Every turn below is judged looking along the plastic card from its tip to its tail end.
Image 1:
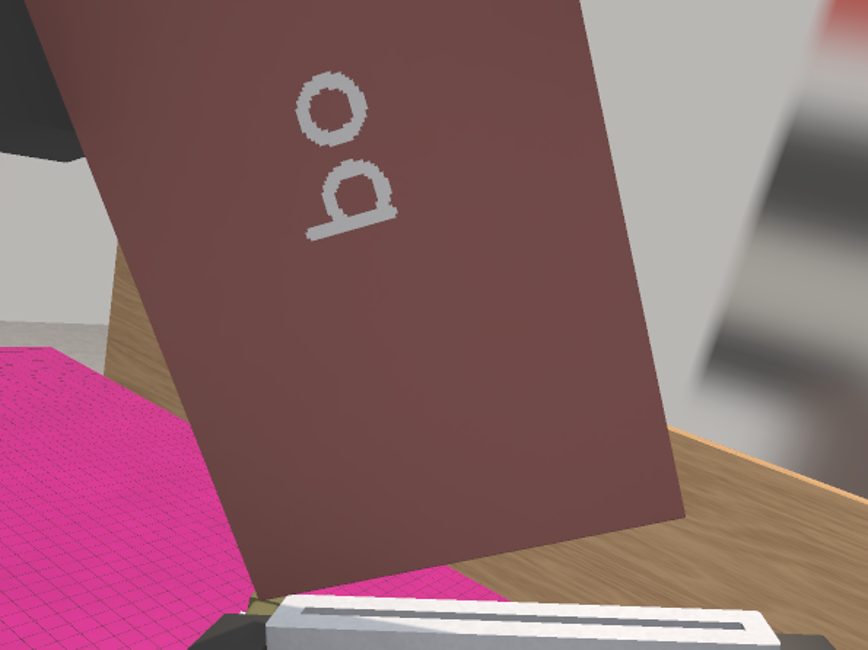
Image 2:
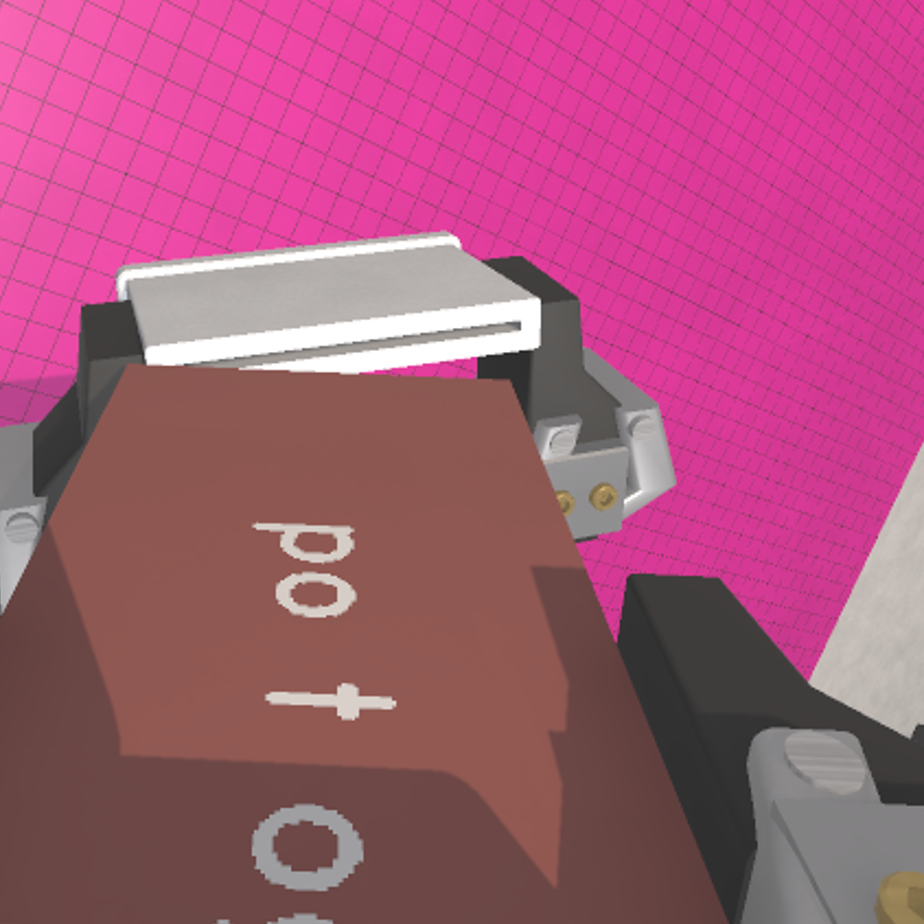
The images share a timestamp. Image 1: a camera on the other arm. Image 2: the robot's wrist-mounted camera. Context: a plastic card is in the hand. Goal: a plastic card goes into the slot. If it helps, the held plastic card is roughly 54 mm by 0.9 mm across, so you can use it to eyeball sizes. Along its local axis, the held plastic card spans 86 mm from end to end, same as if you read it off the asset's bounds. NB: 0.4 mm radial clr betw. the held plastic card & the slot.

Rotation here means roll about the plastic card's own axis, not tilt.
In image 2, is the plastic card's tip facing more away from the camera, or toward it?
Away
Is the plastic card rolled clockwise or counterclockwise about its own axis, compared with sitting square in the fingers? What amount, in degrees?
0°
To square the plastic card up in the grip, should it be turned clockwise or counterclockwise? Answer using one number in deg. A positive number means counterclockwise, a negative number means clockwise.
0
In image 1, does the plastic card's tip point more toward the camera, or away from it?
Away
